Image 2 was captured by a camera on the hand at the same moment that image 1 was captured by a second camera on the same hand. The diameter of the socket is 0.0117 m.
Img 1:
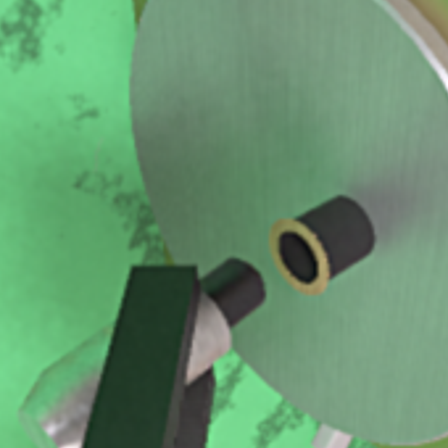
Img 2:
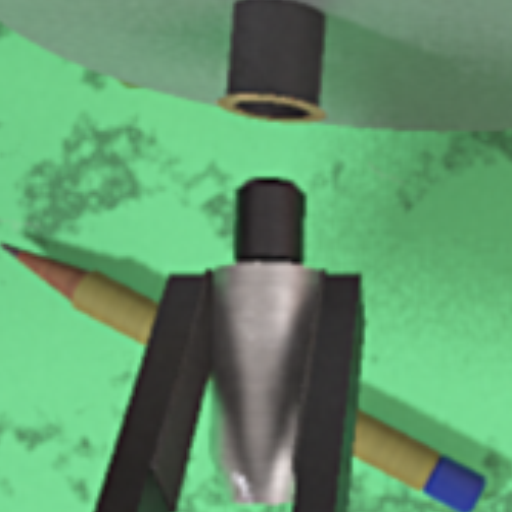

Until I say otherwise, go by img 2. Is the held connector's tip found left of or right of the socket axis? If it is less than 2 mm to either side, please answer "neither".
neither

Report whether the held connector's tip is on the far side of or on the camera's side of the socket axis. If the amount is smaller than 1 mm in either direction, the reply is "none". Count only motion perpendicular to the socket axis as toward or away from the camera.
Far side

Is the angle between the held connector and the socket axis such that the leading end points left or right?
Left

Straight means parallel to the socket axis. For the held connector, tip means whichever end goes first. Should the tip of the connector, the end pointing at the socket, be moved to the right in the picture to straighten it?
Yes

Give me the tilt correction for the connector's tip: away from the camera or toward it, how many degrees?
Toward the camera, 5°

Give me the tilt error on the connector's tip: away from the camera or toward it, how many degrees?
Away from the camera, 5°
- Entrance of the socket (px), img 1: [298, 257]
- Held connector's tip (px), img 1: [250, 277]
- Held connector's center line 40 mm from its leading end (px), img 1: [84, 403]
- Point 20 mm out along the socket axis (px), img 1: [221, 302]
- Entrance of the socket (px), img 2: [272, 109]
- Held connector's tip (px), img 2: [270, 182]
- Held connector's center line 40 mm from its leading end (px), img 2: [265, 441]
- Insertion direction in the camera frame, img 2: [0.07, -1.00, 0.02]
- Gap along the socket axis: 11.0 mm
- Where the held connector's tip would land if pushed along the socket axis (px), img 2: [276, 112]
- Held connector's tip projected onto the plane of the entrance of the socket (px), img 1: [291, 254]
